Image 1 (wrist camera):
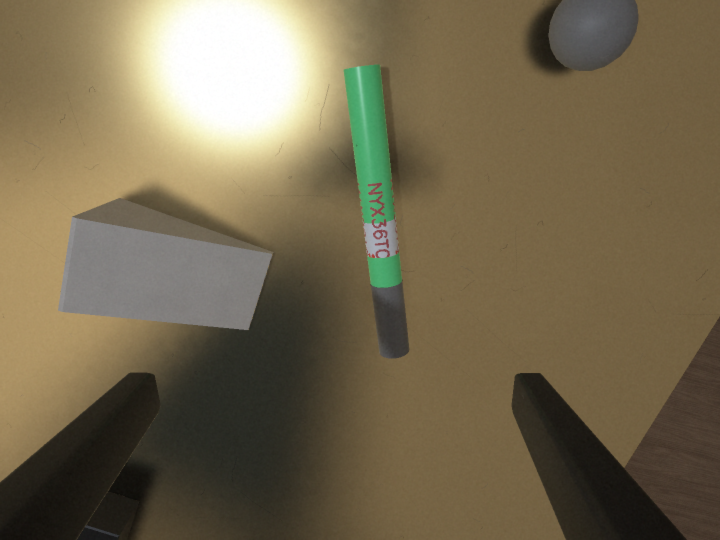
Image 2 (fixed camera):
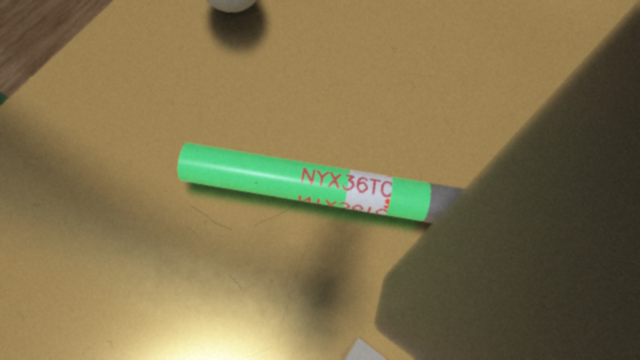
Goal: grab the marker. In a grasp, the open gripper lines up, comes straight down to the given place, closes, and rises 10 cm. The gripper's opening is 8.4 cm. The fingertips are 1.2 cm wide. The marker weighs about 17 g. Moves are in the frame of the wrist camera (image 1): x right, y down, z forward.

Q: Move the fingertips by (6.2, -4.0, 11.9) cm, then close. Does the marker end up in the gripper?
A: No

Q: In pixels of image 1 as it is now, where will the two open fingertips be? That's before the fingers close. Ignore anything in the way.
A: (387, 246) and (560, 244)
